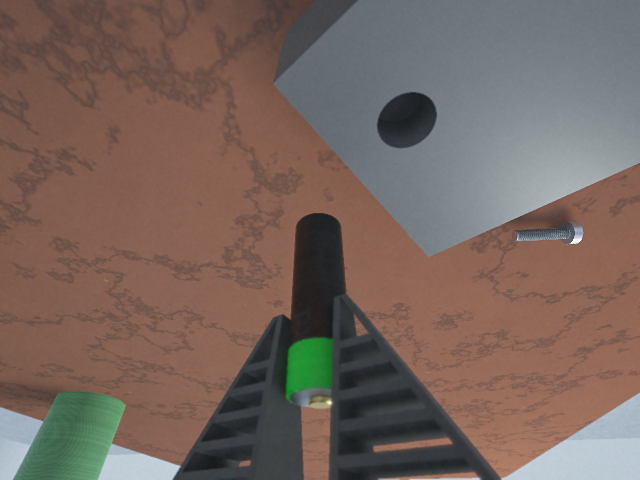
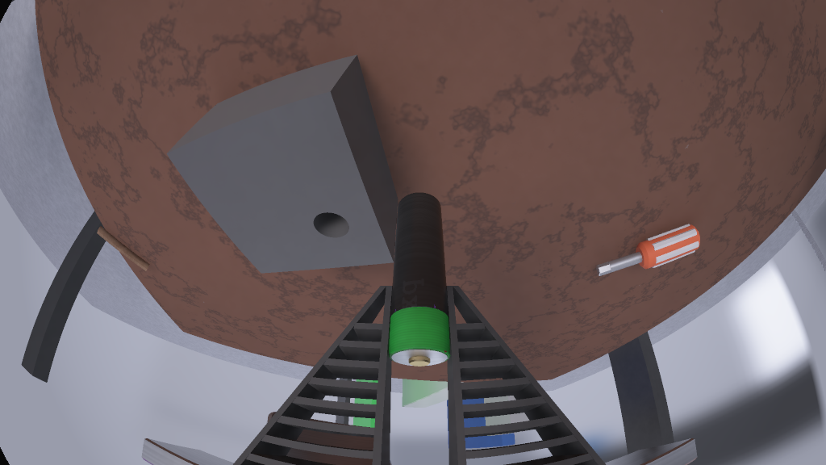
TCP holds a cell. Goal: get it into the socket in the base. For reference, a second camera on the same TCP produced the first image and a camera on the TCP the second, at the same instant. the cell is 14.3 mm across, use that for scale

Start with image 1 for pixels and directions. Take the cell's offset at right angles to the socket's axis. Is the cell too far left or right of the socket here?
left
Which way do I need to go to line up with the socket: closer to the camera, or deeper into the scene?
Closer to the camera.
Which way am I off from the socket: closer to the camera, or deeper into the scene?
Deeper into the scene.
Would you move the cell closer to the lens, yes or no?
Yes
